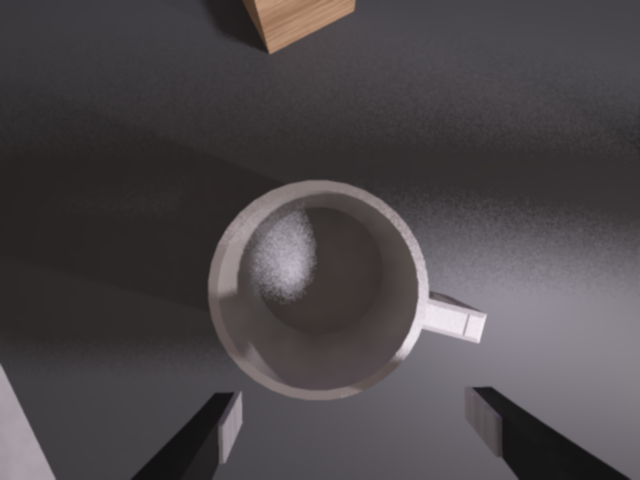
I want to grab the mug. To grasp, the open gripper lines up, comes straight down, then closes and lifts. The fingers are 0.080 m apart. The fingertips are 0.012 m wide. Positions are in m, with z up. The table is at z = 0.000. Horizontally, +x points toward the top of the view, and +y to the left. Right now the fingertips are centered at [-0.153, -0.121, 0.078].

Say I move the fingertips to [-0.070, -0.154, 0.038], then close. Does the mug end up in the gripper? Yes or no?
No

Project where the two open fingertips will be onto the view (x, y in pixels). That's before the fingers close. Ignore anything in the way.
[330, 189] and [502, 185]

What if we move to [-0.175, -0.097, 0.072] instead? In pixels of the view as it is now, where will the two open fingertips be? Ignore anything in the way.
[184, 456] and [395, 451]

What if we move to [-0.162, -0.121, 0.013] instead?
[268, 366] and [417, 363]

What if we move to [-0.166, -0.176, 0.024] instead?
[374, 382] and [533, 378]

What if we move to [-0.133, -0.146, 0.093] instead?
[310, 365] and [561, 359]
